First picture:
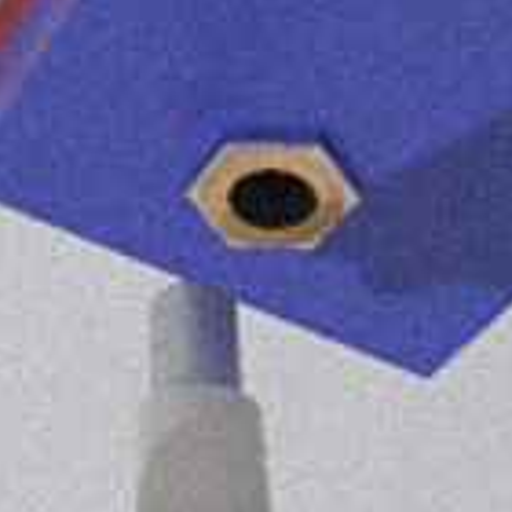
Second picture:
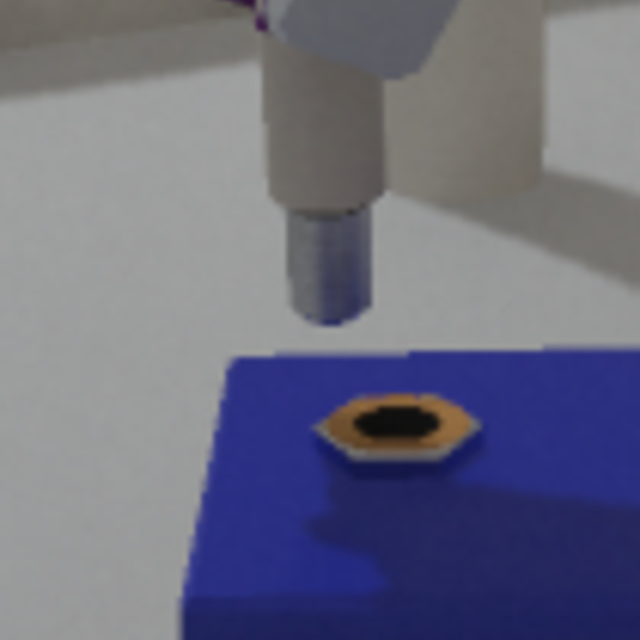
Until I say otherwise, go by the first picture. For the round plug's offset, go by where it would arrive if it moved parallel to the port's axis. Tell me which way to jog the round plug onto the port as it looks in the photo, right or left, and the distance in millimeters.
Right, 7.5 millimeters

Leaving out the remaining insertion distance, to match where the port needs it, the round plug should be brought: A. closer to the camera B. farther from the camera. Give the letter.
A

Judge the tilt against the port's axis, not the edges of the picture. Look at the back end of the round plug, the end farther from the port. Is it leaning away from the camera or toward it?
Away

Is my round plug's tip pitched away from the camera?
No.

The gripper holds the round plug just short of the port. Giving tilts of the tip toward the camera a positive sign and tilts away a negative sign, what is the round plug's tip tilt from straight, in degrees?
+3°

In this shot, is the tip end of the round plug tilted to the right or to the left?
It's tilted to the left.

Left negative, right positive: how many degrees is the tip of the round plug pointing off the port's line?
-6°

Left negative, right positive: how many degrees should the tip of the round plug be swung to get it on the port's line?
6°
